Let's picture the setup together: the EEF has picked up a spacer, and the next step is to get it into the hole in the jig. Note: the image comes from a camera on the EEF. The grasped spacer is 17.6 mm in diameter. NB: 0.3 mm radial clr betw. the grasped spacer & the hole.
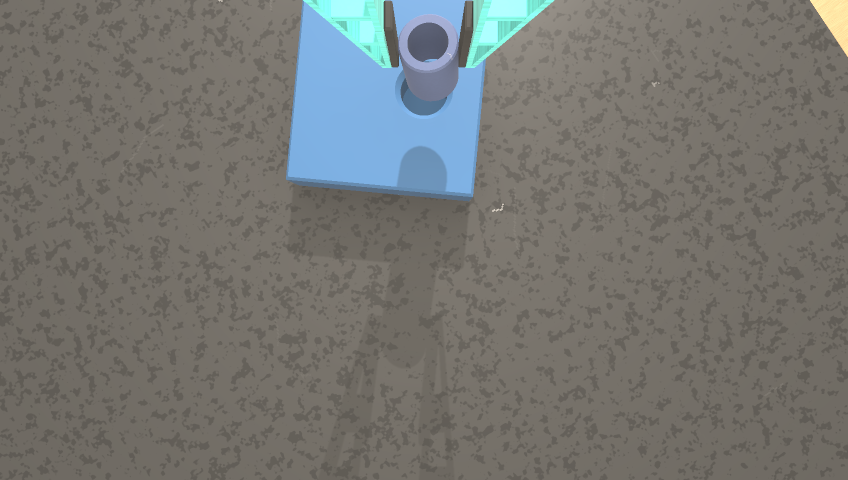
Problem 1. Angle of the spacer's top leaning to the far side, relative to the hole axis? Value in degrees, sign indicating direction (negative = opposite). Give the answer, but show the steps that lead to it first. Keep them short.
If it were straight, the spacer would be seen about 25° from end-on
It's seen about 29° from end-on
Its top leans 29 - 25 = 4° to the far side, so its bottom points to the near side
Answer: 4

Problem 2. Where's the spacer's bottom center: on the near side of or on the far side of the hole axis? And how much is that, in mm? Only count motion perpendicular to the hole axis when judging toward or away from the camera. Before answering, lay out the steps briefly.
Bottom at (432, 75), hole at (424, 89)
Gap along the axis ≈ 15.5 mm
Pushed straight in, it lands at (431, 94)
Its miss has a component of 4.8 px to the near side
Scale that way ≈ 2.64 px/mm
Offset = 4.8 / 2.64 = 1.8 mm
Answer: 1.8 mm to the near side

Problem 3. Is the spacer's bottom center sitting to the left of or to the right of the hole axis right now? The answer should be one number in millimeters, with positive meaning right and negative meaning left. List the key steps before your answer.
Bottom at (432, 75), hole at (424, 89)
Gap along the axis ≈ 15.5 mm
Pushed straight in, it lands at (431, 94)
Its miss has a component of 7.8 px right
Scale that way ≈ 2.64 px/mm
Offset = 7.8 / 2.64 = 3.0 mm
Answer: 3.0

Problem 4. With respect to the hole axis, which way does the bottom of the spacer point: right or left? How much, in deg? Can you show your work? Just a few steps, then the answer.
Bottom at (432, 75)
10 mm back along its center line: (430, 58)
If it were straight, that would be at (432, 60)
The difference has a component of 2.7 px left
At about 3.25 px/mm, that's 2.7 / 3.25 = 0.8 mm
Its top leans asin(0.8 / 10) = 5° that way, so its bottom points right
Answer: 5° right
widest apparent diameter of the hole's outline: 48 px
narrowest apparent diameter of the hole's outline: 47 px
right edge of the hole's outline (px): (447, 89)
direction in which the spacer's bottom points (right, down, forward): [0.08, 0.06, 0.99]
